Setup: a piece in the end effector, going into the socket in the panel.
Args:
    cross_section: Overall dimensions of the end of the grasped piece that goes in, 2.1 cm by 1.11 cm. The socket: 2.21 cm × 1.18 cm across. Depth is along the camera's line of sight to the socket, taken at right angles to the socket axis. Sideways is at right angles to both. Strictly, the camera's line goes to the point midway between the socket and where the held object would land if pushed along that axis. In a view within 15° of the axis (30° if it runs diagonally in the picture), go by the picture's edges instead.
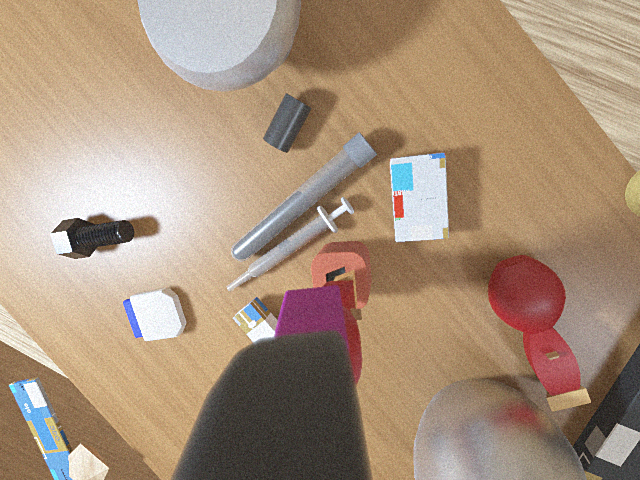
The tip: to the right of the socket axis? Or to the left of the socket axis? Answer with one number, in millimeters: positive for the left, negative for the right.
-5.7
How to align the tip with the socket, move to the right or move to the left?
left
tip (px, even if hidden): [346, 287]
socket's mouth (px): [336, 284]
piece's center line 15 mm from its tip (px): [342, 296]
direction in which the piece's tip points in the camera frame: [0.20, -0.23, 0.95]
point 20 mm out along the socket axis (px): [330, 297]
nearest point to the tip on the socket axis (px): [336, 286]
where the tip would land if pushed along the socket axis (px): [346, 285]
